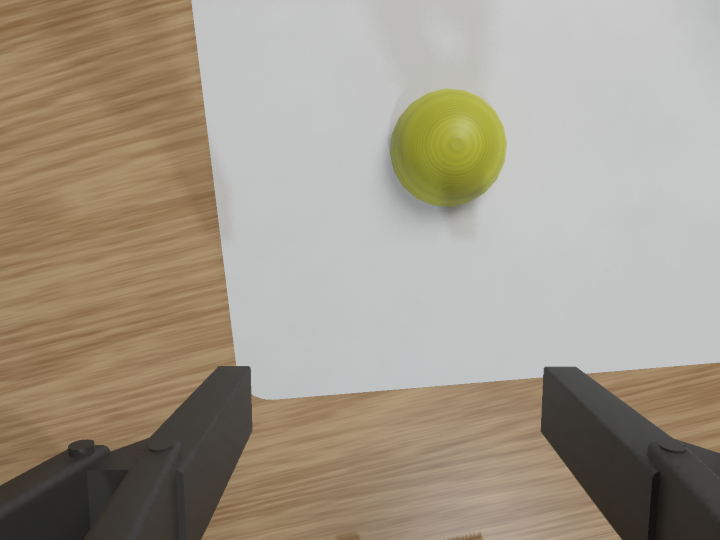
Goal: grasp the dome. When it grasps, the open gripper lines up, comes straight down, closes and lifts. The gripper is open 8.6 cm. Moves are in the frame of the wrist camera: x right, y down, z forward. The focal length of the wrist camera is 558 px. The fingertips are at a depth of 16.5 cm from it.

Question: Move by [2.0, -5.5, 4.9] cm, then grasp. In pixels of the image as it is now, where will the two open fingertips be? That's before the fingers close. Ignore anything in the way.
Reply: [327, 227] and [551, 227]

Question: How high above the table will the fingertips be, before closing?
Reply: 1.2 cm

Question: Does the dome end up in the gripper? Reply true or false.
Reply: false

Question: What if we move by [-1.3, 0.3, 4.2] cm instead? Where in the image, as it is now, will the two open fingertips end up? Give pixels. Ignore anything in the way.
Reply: [237, 382] and [469, 382]

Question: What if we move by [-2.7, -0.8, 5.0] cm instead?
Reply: [207, 349] and [429, 350]
